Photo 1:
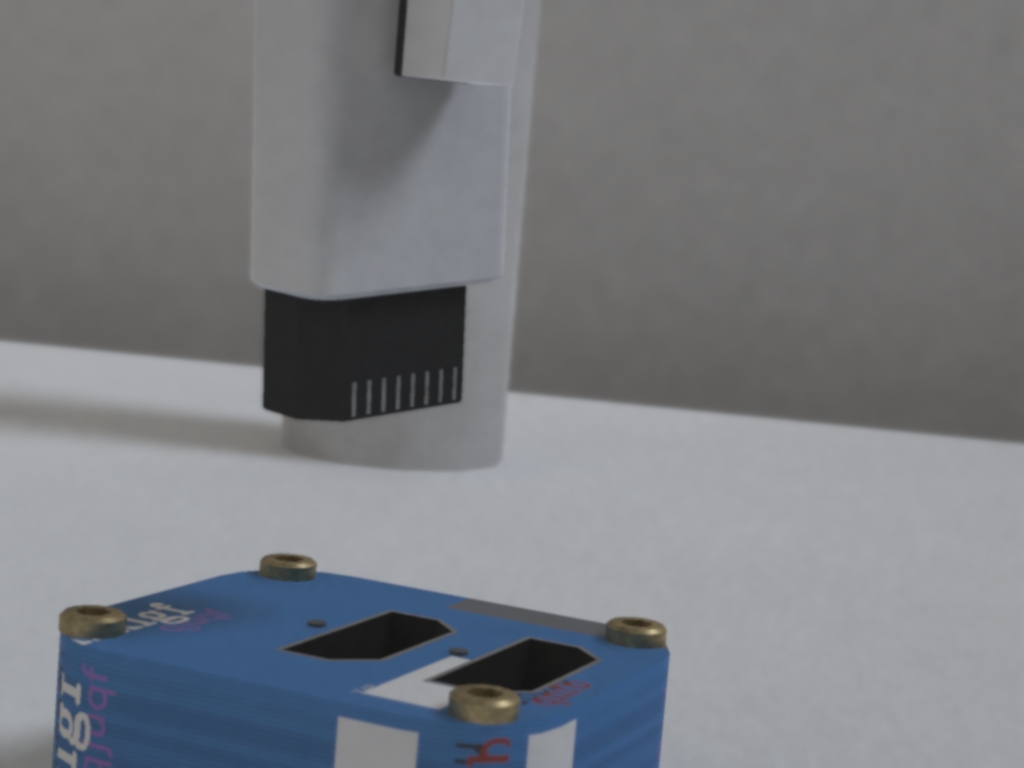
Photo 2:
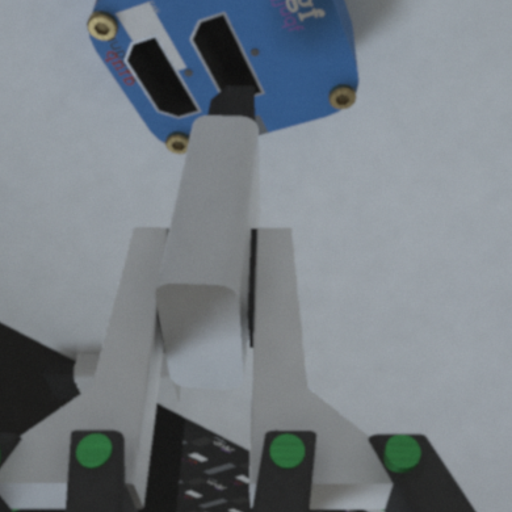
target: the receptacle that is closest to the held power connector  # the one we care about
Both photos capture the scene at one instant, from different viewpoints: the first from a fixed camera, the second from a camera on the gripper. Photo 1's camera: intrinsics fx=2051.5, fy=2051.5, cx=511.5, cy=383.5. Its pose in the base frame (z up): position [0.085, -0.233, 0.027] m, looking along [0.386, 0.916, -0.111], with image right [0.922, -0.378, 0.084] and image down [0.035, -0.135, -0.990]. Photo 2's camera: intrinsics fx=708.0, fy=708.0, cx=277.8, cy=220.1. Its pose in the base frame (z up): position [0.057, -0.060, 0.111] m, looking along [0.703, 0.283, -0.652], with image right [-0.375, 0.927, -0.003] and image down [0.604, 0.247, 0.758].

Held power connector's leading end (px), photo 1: [376, 404]
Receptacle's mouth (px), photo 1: [378, 637]
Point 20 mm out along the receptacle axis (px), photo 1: [392, 449]
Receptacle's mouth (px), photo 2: [225, 60]
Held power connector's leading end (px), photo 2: [234, 131]
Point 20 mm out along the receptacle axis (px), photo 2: [220, 117]
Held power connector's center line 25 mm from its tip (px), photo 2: [222, 211]
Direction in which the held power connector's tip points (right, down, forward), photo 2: [0.05, -0.69, 0.72]
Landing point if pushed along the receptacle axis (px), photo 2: [239, 61]
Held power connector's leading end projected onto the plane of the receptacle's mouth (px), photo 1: [358, 631]
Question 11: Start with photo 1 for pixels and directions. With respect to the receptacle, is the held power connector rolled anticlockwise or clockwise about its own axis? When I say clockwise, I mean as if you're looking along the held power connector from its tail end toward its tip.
Clockwise
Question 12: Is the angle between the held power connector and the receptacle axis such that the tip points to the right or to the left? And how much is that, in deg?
3° right
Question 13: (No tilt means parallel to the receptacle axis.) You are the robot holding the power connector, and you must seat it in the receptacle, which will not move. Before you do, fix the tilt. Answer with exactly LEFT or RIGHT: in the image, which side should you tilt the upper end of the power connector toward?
RIGHT
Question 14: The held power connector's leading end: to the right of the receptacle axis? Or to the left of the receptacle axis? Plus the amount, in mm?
2.1 mm left
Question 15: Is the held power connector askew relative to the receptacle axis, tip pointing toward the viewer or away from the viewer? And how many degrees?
6° away
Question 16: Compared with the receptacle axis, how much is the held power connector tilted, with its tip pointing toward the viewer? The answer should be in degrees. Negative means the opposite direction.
-6
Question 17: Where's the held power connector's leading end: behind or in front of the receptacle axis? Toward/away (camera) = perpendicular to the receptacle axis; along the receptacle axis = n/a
Behind
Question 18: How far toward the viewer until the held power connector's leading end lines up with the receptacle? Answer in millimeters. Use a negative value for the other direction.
2.4
